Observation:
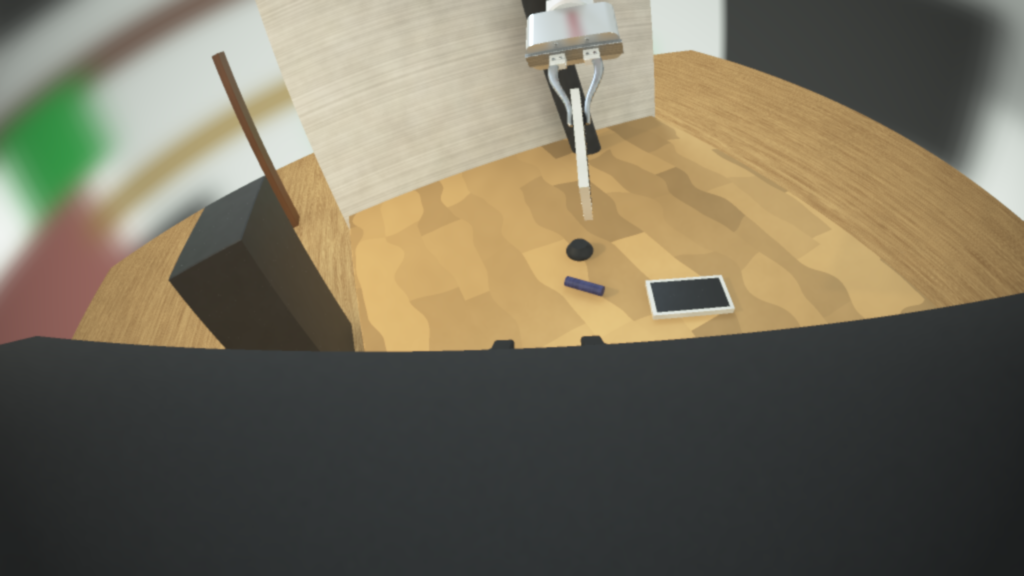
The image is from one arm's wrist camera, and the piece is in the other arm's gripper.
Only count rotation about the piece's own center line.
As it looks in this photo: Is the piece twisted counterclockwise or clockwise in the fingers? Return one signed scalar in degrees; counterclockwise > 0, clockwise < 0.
-5
